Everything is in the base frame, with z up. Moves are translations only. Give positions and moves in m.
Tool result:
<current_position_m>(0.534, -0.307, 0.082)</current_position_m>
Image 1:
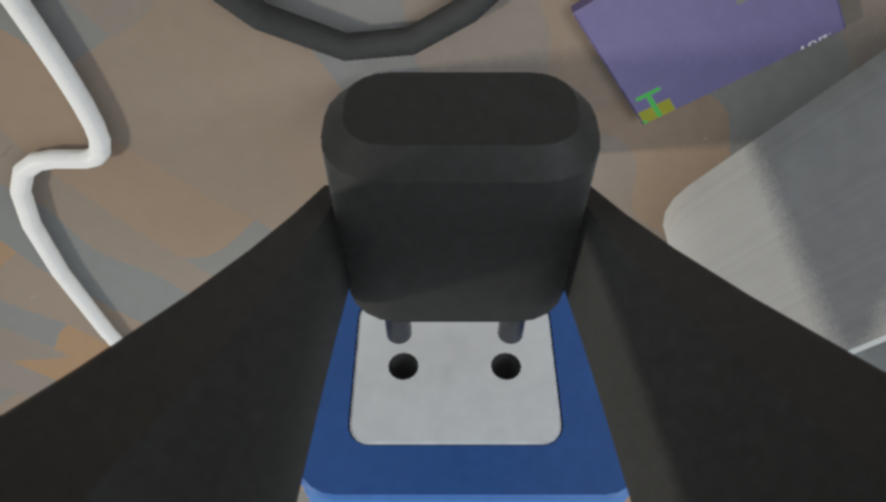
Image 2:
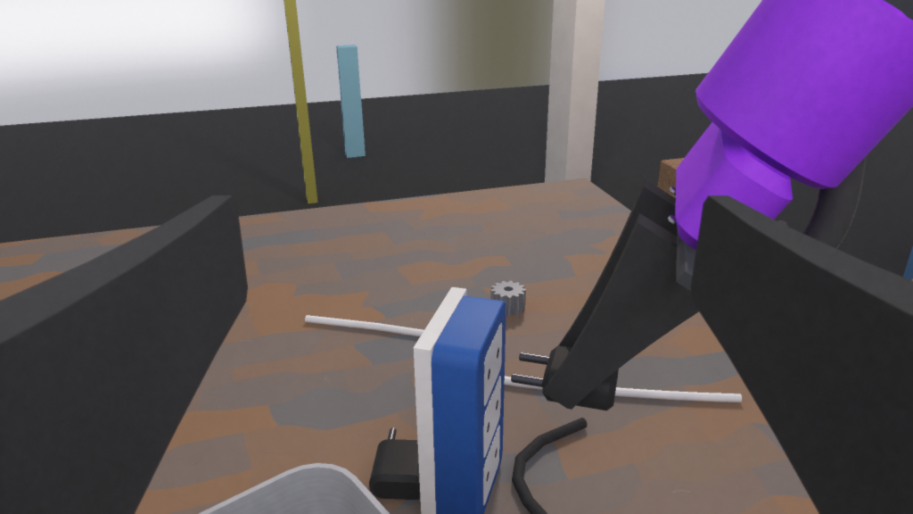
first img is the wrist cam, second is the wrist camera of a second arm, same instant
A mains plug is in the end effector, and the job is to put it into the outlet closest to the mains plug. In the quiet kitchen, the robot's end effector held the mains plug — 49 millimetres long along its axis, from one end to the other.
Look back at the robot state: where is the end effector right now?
(0.534, -0.307, 0.082)
